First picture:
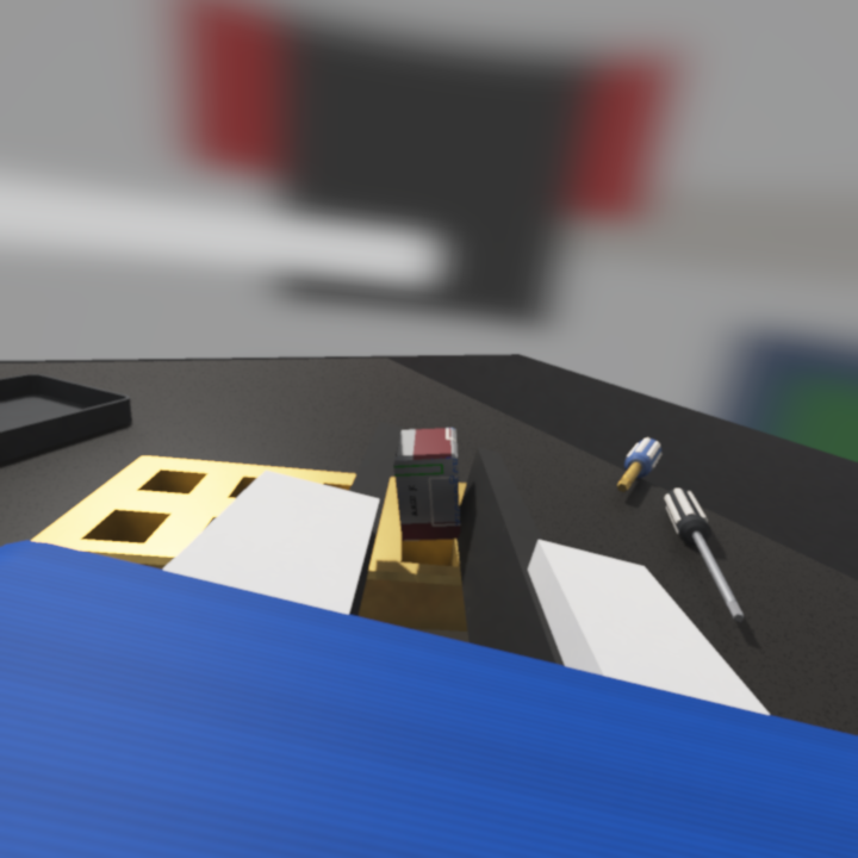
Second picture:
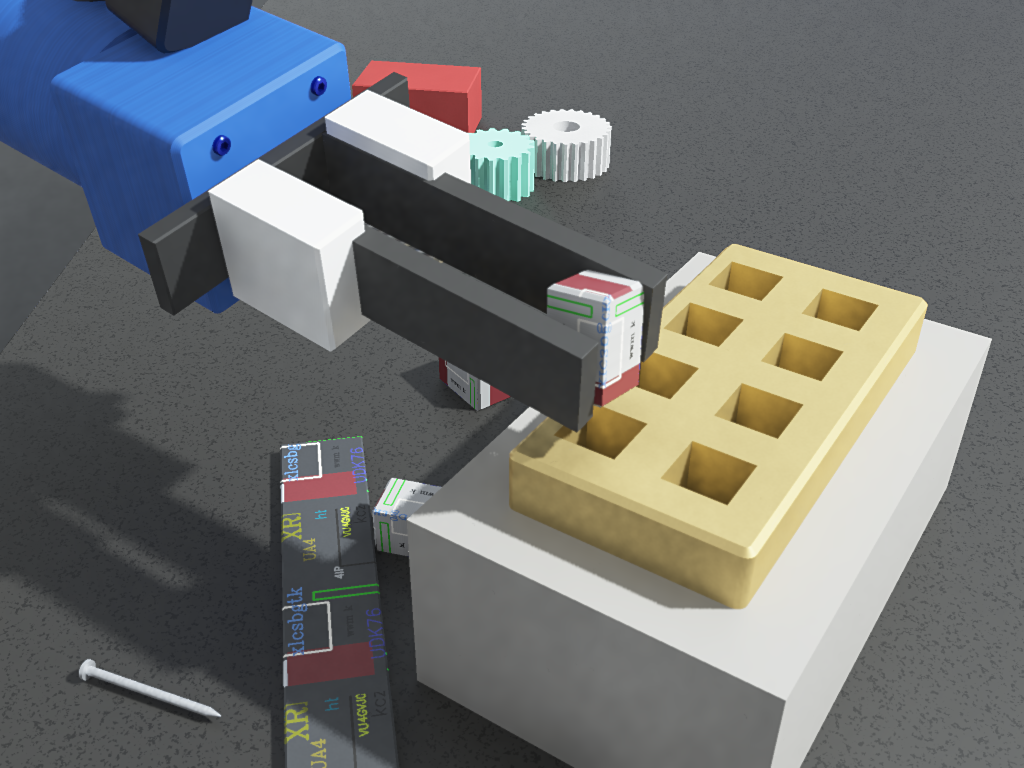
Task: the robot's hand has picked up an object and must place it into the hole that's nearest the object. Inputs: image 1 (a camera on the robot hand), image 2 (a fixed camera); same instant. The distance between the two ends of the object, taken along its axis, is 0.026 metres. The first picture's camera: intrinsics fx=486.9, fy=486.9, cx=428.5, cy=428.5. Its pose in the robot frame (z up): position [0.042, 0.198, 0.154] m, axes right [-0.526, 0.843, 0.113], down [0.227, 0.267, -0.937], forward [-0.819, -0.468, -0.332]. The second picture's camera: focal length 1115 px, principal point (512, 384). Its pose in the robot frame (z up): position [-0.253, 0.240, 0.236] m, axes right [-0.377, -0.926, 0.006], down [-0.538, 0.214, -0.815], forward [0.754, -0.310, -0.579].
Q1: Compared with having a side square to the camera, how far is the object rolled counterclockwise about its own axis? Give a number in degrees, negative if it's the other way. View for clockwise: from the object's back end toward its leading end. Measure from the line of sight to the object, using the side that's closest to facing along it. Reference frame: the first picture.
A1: -4

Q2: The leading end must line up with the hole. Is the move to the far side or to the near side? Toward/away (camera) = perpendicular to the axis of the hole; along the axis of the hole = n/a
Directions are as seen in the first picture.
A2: Far side

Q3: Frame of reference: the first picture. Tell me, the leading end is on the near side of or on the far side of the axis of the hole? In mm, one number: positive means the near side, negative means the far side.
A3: +3.3

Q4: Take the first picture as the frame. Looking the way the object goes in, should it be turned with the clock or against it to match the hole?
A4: Against it

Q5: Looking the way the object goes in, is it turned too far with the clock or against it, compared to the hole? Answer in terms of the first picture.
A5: With it

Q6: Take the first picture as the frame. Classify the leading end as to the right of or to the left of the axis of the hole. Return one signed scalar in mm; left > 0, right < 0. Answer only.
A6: 0.0

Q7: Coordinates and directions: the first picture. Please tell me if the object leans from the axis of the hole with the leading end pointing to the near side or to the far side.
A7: Far side

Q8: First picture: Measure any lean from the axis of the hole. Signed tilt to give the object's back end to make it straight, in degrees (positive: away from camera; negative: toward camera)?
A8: +8°
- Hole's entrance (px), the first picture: (428, 547)
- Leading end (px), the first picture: (432, 524)
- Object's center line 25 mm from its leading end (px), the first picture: (426, 445)
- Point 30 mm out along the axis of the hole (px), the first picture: (441, 453)
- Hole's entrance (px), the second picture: (600, 429)
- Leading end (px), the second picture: (591, 390)
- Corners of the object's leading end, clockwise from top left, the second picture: (550, 392), (583, 374), (632, 388), (600, 407)
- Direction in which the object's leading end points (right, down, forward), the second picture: [-0.01, 0.92, 0.40]
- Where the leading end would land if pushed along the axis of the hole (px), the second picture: (589, 423)
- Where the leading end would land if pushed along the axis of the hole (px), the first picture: (428, 554)

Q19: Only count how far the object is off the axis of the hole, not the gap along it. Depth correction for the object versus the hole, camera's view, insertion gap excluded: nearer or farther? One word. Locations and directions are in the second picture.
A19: nearer

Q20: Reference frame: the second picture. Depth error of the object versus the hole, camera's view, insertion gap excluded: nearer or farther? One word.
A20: farther

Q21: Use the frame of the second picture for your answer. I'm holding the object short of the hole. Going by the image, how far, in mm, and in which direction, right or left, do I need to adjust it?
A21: 2.7 mm, right

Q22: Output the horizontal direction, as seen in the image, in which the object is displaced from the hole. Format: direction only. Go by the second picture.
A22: left
